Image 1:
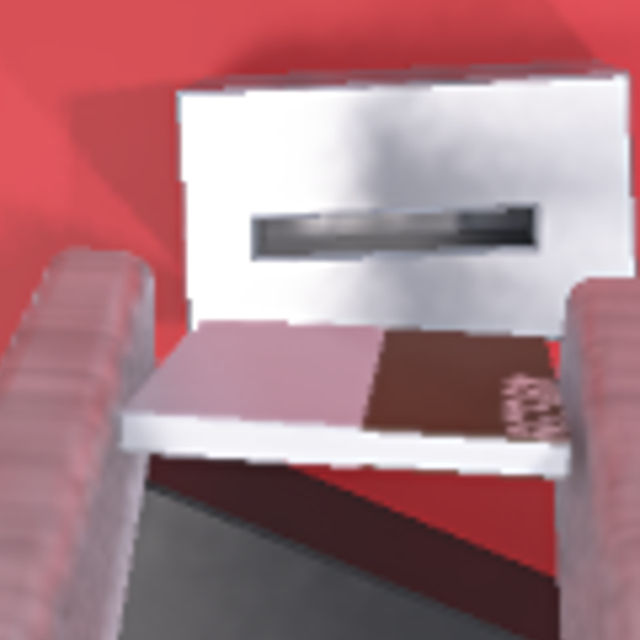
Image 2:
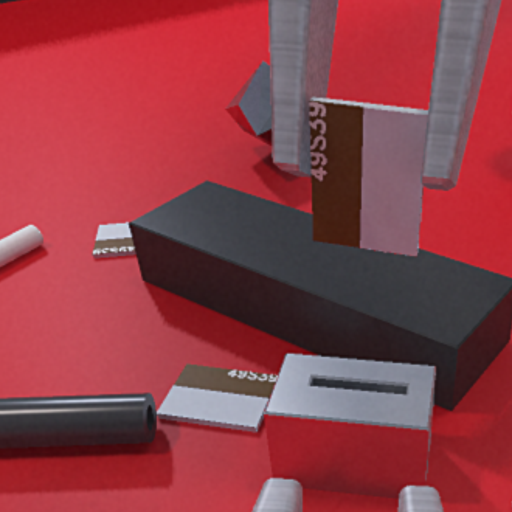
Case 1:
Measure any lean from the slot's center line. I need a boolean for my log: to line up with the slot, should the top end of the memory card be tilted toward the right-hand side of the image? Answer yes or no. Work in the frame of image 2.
no

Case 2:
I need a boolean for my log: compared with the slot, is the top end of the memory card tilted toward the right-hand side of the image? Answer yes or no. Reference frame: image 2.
yes

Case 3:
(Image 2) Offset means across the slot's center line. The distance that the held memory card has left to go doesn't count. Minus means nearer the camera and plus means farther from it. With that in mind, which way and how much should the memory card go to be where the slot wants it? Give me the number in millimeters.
-2 mm

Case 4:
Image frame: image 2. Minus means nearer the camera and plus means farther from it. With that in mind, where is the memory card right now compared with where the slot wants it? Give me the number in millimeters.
+2 mm

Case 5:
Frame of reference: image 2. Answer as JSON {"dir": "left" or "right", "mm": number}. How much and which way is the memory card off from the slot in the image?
{"dir": "right", "mm": 2}

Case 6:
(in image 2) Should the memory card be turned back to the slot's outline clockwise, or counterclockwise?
counterclockwise

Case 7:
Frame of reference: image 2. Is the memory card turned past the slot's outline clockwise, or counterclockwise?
clockwise
